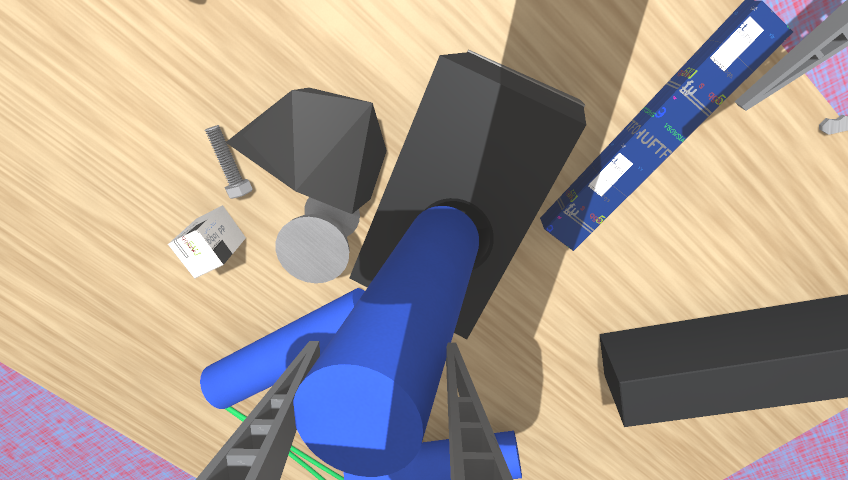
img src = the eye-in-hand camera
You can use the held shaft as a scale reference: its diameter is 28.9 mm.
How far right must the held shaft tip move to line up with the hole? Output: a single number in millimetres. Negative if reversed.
+3.7
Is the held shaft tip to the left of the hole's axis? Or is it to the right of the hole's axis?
left
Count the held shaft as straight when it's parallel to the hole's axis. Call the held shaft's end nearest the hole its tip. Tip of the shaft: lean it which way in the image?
Right
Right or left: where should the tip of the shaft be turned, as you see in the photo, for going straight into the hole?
right
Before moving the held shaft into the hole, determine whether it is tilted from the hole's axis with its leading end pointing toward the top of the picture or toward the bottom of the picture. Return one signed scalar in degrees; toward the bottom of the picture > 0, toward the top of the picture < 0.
0
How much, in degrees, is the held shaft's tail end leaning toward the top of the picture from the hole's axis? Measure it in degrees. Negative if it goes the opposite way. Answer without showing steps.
0
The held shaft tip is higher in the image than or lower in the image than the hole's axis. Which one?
lower
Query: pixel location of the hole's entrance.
[454, 236]
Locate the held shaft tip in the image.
[443, 239]
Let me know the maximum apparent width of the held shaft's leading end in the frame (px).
71
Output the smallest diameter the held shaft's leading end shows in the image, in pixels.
65
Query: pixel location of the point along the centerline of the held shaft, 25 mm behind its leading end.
[432, 263]
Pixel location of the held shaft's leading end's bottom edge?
[443, 272]
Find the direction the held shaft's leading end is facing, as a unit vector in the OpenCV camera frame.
[0.20, -0.34, 0.92]
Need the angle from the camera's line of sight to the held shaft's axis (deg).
22
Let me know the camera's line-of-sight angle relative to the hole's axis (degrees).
23
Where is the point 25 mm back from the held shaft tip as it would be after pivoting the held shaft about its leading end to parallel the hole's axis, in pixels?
[428, 263]
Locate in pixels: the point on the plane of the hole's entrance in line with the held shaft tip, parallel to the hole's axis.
[445, 237]
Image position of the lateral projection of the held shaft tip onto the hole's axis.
[452, 238]
